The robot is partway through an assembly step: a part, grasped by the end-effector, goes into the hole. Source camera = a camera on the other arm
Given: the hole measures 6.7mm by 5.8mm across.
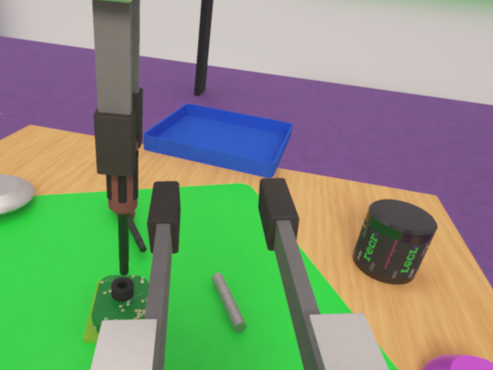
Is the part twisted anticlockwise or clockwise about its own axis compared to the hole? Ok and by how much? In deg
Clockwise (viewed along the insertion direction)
Can't tell exactly from this view: somewhere between 30° clockwise and 6° anticlockwise. A closer look or another angle would help.

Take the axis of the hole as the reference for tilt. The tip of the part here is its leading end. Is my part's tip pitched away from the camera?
Yes.

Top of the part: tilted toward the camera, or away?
Toward

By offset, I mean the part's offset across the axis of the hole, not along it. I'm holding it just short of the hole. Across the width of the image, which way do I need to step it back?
To the left.

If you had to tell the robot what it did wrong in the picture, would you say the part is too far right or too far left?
I'd say it's too far right.

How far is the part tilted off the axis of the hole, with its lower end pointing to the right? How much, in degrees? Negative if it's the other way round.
0

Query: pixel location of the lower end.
(124,272)

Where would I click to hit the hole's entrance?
(122,284)

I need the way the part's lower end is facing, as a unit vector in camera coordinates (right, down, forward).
[-0.10, 0.82, 0.57]

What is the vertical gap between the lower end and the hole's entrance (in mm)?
10.2 mm

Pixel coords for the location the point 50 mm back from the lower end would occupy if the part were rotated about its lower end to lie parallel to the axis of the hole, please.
(123,202)

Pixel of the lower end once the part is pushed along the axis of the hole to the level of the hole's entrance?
(124,285)

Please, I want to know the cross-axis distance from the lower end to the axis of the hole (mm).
1.6 mm
